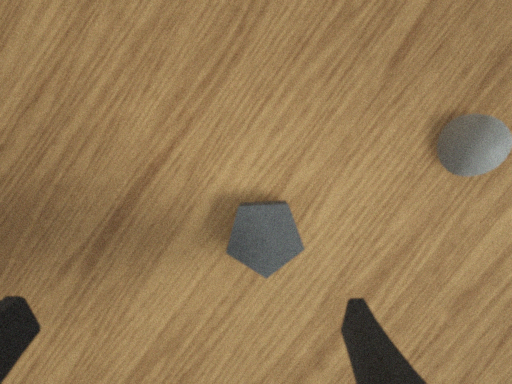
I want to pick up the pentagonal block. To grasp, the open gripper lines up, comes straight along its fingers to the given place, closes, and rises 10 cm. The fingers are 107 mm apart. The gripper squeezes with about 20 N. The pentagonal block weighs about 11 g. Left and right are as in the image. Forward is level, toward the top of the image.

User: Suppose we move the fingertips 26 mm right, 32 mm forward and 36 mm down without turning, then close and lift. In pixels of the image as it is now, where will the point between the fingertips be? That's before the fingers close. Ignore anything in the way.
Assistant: (262, 205)

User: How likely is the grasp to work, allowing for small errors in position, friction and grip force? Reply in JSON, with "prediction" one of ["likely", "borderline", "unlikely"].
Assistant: {"prediction": "likely"}

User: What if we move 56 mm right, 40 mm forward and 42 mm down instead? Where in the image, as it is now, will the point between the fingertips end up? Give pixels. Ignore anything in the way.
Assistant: (322, 186)

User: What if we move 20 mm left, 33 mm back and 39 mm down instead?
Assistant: (172, 328)

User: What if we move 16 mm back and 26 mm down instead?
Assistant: (205, 312)

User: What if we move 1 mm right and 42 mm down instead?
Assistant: (213, 264)
